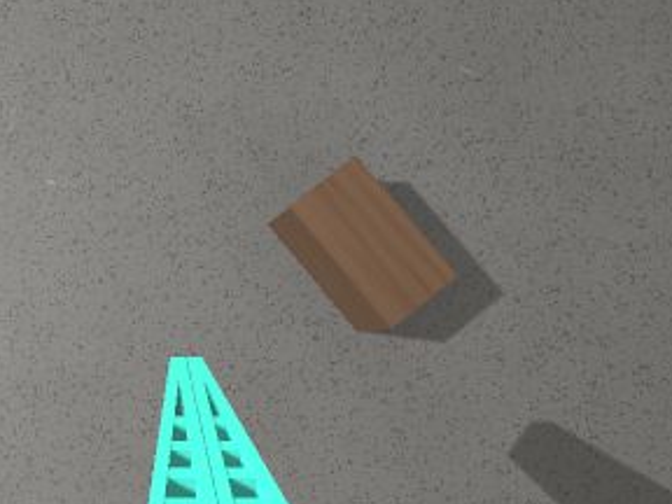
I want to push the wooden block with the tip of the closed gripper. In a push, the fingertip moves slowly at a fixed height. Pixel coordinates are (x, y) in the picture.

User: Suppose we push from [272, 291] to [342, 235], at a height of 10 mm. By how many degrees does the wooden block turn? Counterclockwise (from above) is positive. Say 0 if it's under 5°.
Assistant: -22
